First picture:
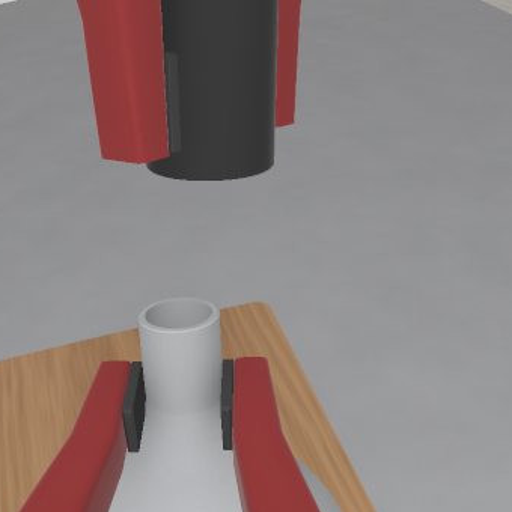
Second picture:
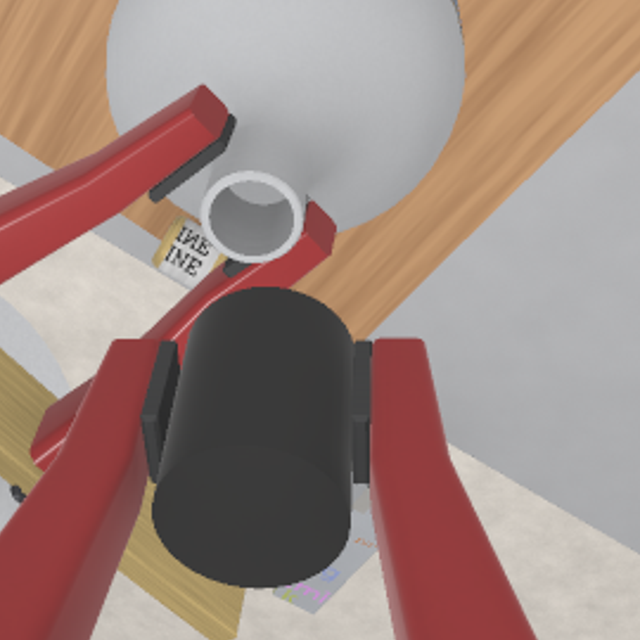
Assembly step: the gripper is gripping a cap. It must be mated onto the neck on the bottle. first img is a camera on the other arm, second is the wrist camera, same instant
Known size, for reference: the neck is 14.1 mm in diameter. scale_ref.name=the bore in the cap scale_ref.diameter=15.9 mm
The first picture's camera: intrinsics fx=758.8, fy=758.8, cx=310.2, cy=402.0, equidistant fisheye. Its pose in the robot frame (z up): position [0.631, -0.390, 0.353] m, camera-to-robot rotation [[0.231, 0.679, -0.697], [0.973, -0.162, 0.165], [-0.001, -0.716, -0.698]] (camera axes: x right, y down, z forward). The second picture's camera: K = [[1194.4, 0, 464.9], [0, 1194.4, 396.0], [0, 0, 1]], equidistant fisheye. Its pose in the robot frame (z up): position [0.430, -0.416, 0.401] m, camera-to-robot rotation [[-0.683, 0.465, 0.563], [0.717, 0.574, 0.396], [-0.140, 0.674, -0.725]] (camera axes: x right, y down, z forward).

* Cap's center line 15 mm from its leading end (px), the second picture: (260, 439)
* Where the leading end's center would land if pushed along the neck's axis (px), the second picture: (286, 248)
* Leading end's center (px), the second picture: (271, 356)
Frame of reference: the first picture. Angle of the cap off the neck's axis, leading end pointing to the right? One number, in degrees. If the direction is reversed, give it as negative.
-1
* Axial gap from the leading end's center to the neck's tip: 26 mm
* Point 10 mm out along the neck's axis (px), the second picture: (243, 256)
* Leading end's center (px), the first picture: (210, 164)
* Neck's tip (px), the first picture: (178, 313)
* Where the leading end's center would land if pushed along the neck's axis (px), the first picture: (216, 310)
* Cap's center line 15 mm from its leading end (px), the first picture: (210, 71)
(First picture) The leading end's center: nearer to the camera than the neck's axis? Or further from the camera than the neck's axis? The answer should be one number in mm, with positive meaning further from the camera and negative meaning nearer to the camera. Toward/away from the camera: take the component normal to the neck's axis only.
0
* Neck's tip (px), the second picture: (251, 219)
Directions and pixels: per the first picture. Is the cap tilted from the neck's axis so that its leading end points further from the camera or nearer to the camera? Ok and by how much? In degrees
1° further
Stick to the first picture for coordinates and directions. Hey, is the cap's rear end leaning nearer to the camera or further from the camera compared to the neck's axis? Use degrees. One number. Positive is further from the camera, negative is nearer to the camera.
-1
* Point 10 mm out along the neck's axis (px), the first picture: (174, 258)
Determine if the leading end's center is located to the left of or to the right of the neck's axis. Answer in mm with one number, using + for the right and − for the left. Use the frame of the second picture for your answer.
5
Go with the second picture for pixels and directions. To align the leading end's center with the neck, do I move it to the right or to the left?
Left
